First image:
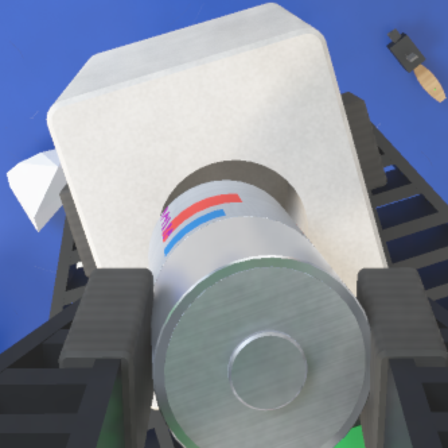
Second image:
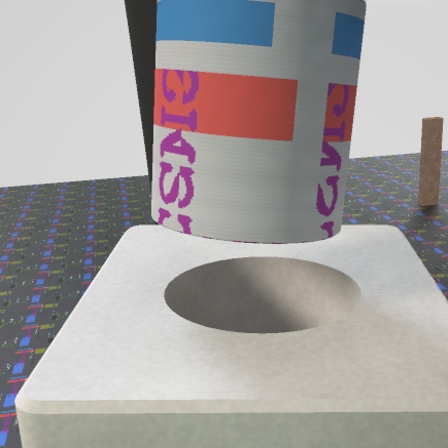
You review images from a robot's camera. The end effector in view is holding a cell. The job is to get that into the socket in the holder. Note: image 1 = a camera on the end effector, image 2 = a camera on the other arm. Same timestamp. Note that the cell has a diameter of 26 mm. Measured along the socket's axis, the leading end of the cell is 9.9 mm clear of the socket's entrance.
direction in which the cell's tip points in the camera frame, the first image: [-0.16, -0.06, 0.99]
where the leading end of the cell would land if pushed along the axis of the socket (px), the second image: [247, 288]
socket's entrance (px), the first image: [233, 233]
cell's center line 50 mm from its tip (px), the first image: [266, 367]
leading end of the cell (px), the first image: [223, 254]
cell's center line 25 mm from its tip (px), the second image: [260, 30]
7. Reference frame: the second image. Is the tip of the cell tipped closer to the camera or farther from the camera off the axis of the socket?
closer
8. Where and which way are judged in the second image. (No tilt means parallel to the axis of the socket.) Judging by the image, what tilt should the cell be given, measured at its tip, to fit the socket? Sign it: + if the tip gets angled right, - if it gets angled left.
5°
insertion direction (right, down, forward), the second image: [-0.01, 0.93, 0.37]
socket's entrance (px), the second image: [263, 289]
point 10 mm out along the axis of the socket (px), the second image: [262, 222]
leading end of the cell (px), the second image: [246, 222]
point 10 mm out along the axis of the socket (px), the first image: [236, 253]
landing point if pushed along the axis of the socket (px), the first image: [221, 234]
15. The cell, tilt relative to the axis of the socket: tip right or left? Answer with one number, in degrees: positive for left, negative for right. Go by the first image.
4
